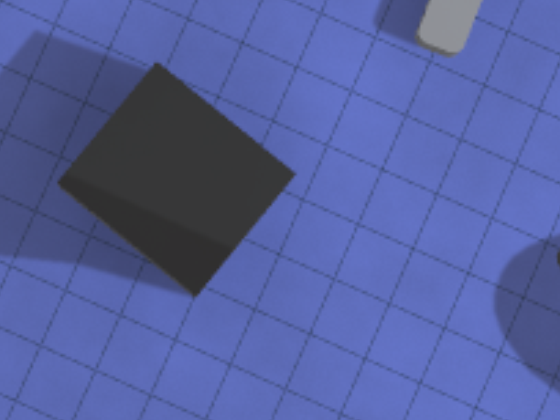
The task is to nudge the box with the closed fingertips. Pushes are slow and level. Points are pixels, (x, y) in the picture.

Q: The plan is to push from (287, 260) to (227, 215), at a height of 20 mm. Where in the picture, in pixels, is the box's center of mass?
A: (176, 181)

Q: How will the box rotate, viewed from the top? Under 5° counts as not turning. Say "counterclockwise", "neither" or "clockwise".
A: neither
